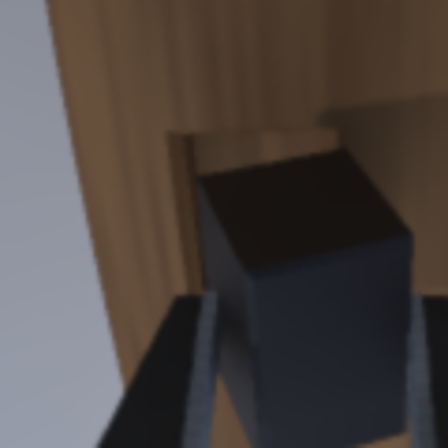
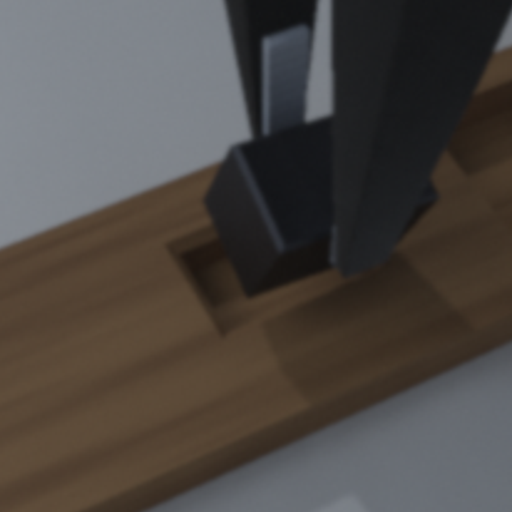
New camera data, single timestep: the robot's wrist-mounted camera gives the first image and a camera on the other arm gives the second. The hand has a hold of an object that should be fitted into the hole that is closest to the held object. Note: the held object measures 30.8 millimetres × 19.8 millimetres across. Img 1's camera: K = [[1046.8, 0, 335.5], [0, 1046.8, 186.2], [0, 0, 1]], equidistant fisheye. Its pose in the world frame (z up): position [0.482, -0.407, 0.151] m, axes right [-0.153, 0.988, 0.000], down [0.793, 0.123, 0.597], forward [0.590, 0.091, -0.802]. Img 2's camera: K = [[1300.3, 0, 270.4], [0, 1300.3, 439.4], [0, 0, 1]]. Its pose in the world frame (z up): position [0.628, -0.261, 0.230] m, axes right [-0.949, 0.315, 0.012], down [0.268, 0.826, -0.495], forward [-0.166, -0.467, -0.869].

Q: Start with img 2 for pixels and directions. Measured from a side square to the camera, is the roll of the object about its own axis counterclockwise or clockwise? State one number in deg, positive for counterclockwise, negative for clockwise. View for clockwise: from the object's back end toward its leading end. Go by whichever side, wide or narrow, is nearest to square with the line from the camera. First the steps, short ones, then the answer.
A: Across its leading end, its midline runs from (278, 181) to (319, 270)
Square to the camera, that would run from (258, 196) to (339, 255)
So it's rolled about 32° clockwise
=> -32
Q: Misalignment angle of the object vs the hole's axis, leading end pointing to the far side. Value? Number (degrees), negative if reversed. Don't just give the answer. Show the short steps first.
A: Leading end at (299, 225)
10 mm back along its center line: (315, 203)
If it were straight, that would be at (300, 189)
The difference has a component of 11.1 px to the near side
At about 4.45 px/mm, that's 11.1 / 4.45 = 2.5 mm
Its back end leans asin(2.5 / 10) = 14° that way, so its leading end points to the far side
=> 14
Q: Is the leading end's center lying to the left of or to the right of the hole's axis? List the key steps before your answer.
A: Leading end at (299, 225), hole at (277, 254)
Gap along the axis ≈ 9.4 mm
Pushed straight in, it lands at (297, 257)
Its miss has a component of 20.0 px right
Scale that way ≈ 5.33 px/mm
Offset = 20.0 / 5.33 = 3.8 mm
=> right
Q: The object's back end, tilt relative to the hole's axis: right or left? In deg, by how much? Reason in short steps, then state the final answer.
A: Leading end at (299, 225)
10 mm back along its center line: (315, 203)
If it were straight, that would be at (300, 189)
The difference has a component of 14.8 px right
At about 5.74 px/mm, that's 14.8 / 5.74 = 2.6 mm
Its back end leans asin(2.6 / 10) = 15° that way, so its leading end points left
=> 15° right
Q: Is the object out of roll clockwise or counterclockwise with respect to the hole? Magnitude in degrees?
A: 1° clockwise
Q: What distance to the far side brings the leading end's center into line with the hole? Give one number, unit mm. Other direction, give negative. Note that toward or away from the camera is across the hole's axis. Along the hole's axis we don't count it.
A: 0.6
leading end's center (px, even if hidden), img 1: (276, 258)
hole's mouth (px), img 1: (263, 231)
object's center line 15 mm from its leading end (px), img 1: (312, 323)
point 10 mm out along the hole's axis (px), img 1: (259, 278)
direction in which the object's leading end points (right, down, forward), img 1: [-0.34, -0.47, 0.81]
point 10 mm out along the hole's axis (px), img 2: (278, 220)
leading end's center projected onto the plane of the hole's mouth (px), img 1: (279, 215)
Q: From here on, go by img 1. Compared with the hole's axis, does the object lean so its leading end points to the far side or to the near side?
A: far side
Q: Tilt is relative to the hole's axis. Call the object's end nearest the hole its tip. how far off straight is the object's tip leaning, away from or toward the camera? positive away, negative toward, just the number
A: +8°
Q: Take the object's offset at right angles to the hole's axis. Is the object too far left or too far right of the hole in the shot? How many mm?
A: Right, 2.0 mm
